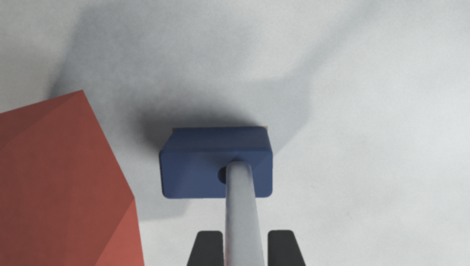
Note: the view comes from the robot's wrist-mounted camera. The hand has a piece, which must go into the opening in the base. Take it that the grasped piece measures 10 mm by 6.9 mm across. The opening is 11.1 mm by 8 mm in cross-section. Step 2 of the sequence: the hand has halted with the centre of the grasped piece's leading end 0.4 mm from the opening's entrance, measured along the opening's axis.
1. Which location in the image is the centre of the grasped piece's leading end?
(238, 169)

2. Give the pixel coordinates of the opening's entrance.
(231, 175)

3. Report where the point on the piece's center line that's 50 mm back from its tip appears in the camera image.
(243, 252)

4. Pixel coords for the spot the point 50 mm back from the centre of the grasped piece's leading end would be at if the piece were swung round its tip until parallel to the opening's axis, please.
(237, 246)

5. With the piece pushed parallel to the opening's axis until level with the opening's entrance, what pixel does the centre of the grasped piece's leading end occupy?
(238, 168)

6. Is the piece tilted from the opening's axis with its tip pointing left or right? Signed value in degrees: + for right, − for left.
-2

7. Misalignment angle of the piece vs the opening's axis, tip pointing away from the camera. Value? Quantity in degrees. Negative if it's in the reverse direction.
-2

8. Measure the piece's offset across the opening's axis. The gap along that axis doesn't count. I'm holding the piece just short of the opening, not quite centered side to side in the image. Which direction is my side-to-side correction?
Leftward.

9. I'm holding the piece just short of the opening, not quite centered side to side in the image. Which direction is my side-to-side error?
Rightward.

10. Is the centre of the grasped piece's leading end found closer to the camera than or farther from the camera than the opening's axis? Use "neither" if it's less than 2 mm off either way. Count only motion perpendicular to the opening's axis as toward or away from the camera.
closer

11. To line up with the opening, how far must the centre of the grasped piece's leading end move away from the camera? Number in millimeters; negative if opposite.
3.0
